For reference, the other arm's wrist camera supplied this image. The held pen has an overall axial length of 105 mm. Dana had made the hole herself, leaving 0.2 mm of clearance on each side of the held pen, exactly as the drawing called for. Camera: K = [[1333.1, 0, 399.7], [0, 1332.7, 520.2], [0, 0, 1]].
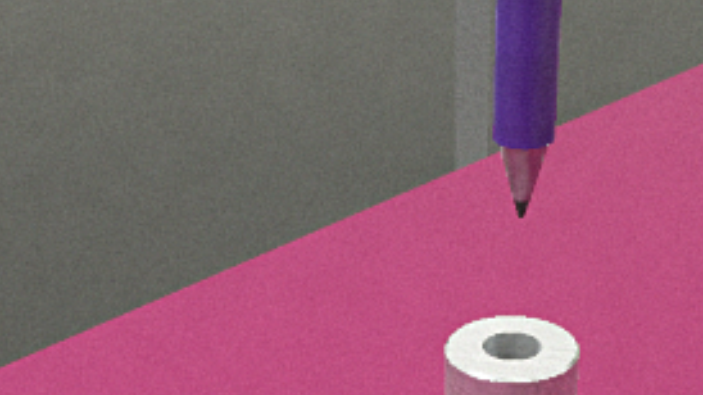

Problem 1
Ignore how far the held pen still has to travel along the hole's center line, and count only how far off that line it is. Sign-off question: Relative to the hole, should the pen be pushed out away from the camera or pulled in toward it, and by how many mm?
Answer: In toward the camera, 2 mm
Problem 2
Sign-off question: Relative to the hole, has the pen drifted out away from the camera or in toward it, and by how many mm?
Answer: Out away from the camera, 2 mm
